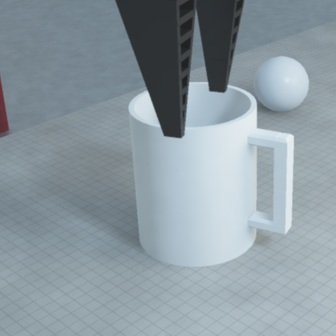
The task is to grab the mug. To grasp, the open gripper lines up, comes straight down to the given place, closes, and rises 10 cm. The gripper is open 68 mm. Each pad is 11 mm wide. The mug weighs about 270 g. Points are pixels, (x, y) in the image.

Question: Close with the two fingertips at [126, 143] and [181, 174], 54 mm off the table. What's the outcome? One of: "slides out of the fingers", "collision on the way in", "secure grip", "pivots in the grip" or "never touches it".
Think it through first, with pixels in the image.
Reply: Way in: clear.
The fingers overlap it by 49 mm from their tips.
Width at the pads: 10 mm
Once gripped, the pads press on it head-on.
Weight: about 270 g
Center of mass: [203, 182], 47 mm horizontally from the middle of where it's gripped
The pads can hold that.
Answer: secure grip
